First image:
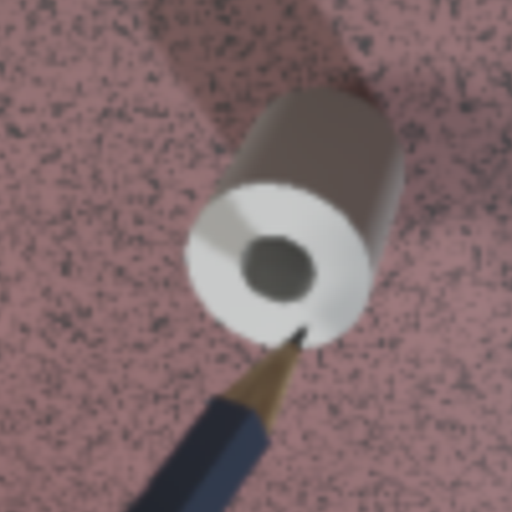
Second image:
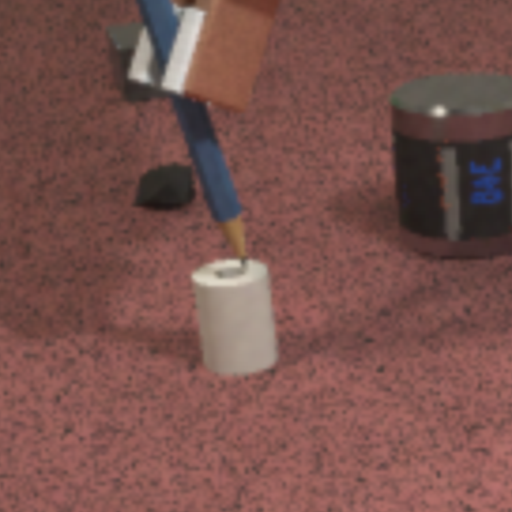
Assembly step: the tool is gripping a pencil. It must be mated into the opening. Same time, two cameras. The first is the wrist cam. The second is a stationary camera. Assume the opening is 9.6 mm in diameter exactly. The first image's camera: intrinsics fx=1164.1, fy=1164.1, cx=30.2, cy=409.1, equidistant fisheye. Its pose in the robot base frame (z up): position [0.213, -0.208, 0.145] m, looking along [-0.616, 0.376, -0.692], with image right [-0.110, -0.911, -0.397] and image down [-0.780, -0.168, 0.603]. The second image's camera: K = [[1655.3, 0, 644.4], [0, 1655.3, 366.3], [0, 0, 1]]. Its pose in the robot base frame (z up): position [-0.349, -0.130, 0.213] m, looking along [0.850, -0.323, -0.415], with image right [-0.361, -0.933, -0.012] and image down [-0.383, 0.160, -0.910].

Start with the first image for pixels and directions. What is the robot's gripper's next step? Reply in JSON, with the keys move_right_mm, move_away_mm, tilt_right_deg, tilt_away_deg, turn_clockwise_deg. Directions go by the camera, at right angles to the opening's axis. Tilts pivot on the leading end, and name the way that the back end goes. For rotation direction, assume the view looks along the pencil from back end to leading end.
{"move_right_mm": -5.7, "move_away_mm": -4.2, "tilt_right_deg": 9, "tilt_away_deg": -9, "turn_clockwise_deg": 0}
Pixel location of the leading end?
(305, 327)
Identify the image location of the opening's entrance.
(277, 269)
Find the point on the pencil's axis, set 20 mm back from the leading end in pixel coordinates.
(229, 435)
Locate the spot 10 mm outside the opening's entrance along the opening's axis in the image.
(256, 315)
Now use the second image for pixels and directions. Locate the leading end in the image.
(246, 268)
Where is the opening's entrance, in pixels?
(230, 272)
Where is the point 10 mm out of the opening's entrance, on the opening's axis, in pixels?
(226, 242)
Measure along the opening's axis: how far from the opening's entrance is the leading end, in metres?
0.0027 m
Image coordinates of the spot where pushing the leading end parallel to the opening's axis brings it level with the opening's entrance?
(247, 277)
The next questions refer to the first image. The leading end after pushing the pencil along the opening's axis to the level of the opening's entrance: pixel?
(310, 314)
